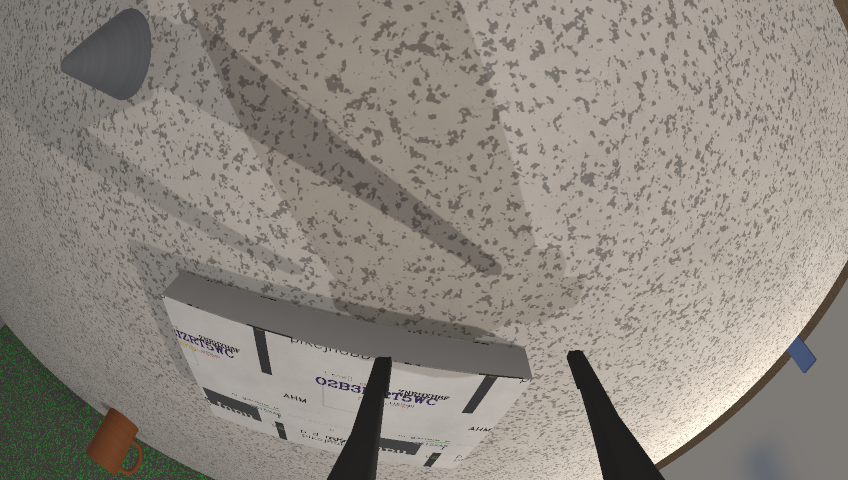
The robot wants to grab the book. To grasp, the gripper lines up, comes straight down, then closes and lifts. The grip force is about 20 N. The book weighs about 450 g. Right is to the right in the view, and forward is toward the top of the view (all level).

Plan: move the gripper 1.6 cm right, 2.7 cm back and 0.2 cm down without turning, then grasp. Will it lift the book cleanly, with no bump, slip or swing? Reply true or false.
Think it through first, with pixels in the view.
Open fingertips: (429, 391) and (579, 381)
Their height above the table: 2.5 cm
Way in: clear.
Between the pads: nothing. They close 0.4 cm short of it.
Answer: false

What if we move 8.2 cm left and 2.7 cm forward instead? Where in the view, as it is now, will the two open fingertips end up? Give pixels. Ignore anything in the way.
(205, 299) and (371, 309)
